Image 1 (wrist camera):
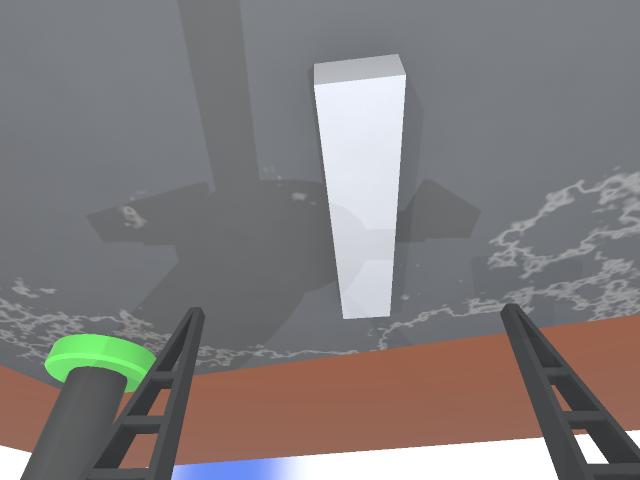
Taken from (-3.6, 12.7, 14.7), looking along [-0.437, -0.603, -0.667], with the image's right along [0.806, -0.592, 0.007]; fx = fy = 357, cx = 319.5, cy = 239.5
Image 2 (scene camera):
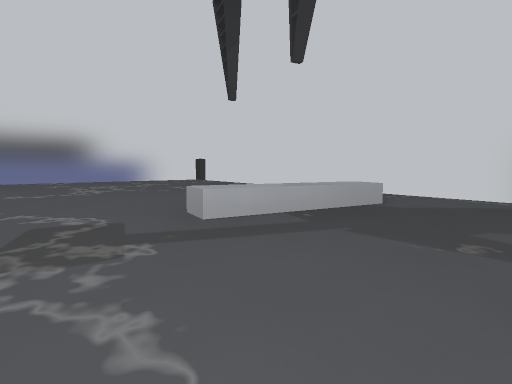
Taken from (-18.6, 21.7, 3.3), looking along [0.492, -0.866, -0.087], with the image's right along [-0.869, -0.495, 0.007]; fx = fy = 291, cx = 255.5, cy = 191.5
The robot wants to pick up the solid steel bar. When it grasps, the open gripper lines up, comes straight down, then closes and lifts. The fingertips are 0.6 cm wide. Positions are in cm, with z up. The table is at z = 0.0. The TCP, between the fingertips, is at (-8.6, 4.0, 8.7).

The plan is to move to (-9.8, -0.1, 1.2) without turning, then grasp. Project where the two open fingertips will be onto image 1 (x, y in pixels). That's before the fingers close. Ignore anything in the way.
(277, 228) and (452, 226)

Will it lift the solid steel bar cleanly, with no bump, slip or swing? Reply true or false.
true
